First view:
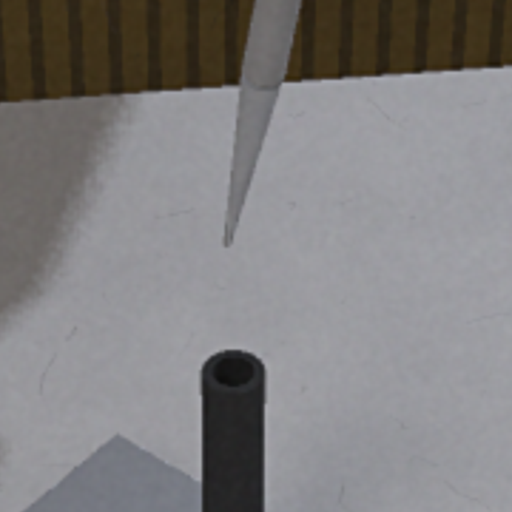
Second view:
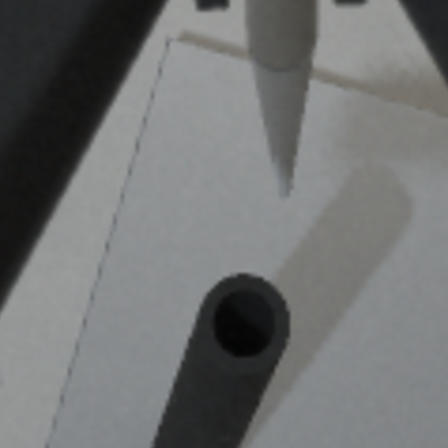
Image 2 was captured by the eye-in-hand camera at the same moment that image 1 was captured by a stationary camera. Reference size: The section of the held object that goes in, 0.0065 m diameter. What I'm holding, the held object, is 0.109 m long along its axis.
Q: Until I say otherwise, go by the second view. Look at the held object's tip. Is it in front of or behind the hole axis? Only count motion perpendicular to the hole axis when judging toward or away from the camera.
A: behind
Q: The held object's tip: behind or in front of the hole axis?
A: behind
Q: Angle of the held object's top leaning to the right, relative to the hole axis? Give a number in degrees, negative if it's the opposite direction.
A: -9
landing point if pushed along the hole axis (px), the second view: (243, 297)
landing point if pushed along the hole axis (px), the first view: (227, 382)
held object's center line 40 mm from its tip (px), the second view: (281, 20)
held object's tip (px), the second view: (284, 193)
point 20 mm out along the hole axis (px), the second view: (269, 260)
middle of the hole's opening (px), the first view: (233, 371)
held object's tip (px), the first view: (227, 244)
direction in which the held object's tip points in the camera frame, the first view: [-0.16, 0.72, 0.67]
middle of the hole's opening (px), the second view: (244, 323)
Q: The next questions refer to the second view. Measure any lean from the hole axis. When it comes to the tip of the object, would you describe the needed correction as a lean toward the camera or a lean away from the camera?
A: Toward
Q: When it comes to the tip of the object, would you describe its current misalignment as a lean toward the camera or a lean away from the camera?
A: Away
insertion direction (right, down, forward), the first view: [-0.01, 0.78, 0.63]
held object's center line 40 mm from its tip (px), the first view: (265, 60)
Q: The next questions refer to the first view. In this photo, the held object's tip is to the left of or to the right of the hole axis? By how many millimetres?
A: left, 1 mm
